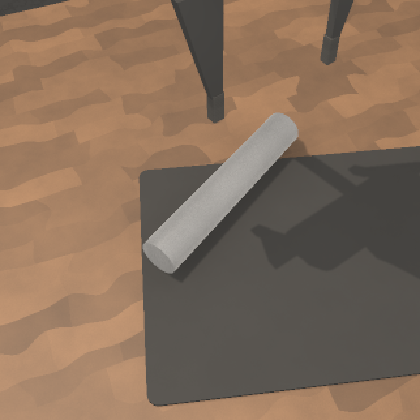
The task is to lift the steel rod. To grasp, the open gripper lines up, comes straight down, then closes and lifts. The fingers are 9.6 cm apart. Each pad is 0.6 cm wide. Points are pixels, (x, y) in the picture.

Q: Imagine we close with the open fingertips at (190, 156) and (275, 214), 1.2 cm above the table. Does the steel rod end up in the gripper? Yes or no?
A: Yes
